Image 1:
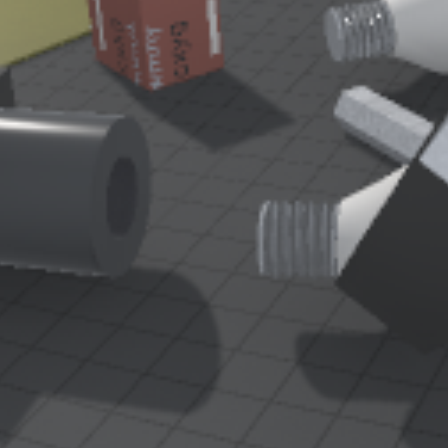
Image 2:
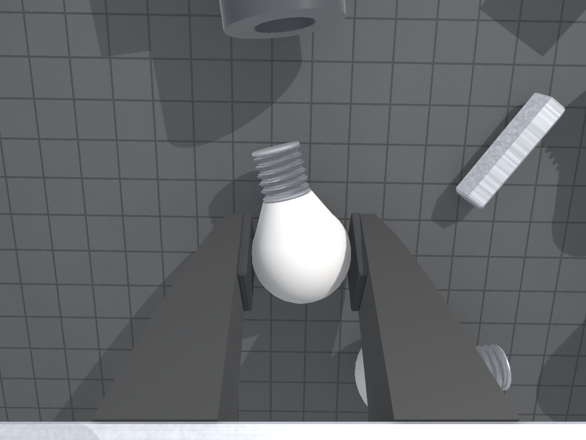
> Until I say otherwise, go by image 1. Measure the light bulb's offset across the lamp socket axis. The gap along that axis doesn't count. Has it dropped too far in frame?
Yes
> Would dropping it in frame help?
No
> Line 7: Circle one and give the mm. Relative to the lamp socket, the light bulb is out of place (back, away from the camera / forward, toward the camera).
Forward, toward the camera, 3.5 mm
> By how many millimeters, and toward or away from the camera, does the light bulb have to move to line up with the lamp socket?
3.5 mm away from the camera.
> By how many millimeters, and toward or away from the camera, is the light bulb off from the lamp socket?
3.5 mm toward the camera.
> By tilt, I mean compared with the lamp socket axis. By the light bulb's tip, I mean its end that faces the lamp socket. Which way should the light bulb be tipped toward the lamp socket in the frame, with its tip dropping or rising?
rising
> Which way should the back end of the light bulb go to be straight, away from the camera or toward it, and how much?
Toward the camera, 6 degrees.
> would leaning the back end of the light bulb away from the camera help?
no
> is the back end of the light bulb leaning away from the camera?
yes
